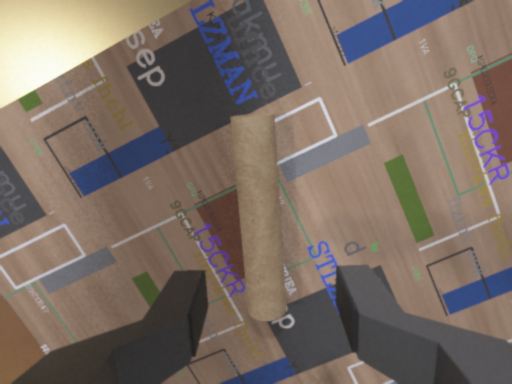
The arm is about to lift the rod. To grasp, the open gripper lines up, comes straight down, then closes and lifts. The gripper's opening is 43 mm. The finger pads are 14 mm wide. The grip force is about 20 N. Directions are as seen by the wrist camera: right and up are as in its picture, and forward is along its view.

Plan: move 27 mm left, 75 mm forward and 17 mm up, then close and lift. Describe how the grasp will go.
A finger hits the rod on the way in.

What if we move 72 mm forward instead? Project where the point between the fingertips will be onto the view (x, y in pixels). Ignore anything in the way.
(265, 251)
